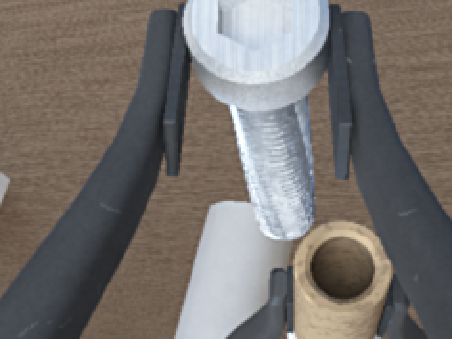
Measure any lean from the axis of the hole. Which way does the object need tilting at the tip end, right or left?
Left

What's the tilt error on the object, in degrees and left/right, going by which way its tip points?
2.1° right

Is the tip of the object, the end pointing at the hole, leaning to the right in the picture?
Yes

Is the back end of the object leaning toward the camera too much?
Yes

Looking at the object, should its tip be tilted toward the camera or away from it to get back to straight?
toward

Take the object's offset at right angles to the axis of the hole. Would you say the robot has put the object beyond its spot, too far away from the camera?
Yes

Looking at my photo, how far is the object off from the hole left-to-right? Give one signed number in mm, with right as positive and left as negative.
-11.7 mm

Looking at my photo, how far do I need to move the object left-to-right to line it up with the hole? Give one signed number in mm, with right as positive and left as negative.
+11.7 mm

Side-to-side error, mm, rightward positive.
-11.7 mm
